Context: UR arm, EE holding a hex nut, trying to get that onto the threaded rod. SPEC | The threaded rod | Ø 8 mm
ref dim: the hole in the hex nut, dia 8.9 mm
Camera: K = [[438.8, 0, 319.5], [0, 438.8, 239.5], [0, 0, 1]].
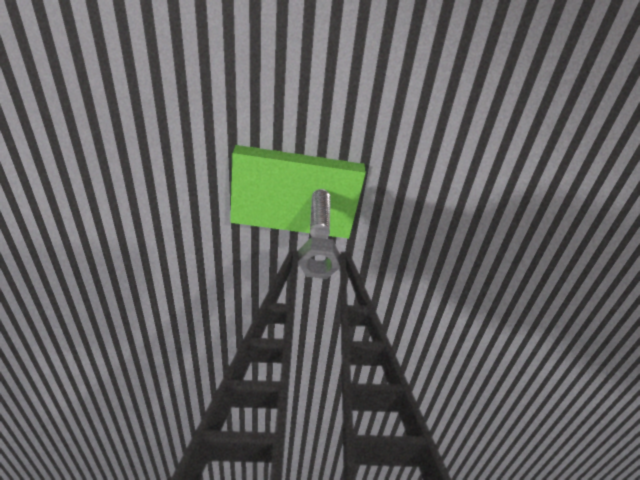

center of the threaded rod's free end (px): (319, 232)
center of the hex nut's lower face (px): (319, 251)
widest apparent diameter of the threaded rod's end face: 20 px
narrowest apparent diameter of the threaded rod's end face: 16 px
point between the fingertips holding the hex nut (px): (319, 256)
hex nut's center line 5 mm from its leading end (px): (319, 261)
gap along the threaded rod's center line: 14.7 mm
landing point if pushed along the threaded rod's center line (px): (320, 226)
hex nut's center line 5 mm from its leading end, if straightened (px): (319, 260)
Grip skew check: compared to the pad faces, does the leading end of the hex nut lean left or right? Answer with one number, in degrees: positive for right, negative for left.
0
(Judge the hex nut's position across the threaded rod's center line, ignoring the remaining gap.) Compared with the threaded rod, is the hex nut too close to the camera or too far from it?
Too close
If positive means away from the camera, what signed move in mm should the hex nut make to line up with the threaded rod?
+2.9 mm
